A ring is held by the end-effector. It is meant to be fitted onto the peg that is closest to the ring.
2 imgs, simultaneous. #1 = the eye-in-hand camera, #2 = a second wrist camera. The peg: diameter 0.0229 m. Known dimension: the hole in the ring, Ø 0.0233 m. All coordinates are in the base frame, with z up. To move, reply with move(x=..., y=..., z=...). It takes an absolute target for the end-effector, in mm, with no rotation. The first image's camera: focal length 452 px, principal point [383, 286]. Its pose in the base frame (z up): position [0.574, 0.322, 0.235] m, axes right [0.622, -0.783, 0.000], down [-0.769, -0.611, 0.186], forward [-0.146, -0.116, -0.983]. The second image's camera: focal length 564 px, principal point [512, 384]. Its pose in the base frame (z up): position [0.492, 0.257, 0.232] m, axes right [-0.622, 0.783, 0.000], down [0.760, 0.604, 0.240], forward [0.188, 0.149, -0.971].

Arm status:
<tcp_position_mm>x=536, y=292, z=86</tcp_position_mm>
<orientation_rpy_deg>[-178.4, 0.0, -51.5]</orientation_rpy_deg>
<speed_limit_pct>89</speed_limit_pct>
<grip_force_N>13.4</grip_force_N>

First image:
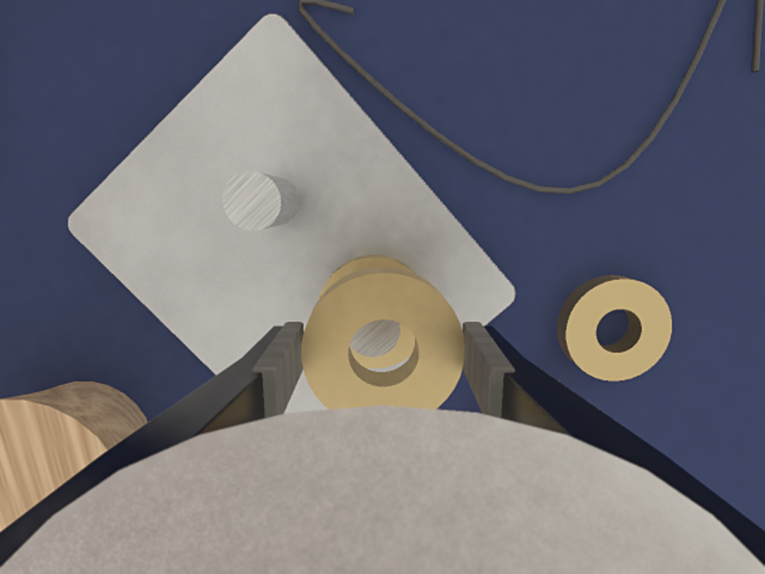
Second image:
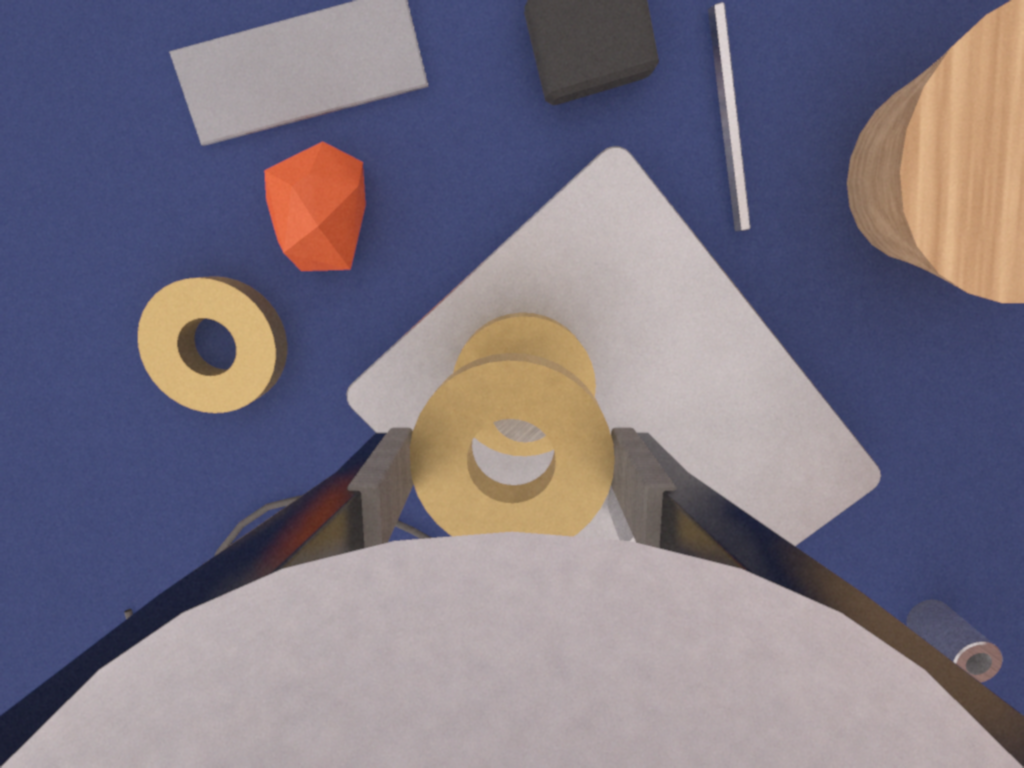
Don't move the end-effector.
move(x=536, y=292, z=86)
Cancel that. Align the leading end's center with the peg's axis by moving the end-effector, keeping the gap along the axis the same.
move(x=531, y=293, z=86)
